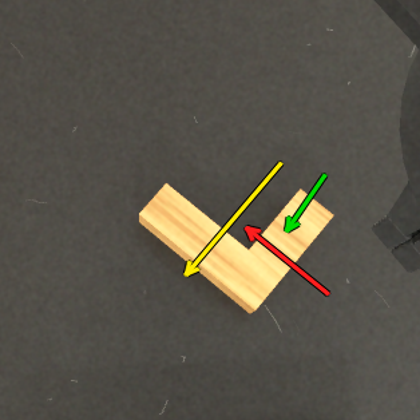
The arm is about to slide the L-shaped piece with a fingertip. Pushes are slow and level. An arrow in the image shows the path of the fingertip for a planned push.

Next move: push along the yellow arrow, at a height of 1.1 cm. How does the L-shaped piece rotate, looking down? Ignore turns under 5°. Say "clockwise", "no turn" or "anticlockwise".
anticlockwise
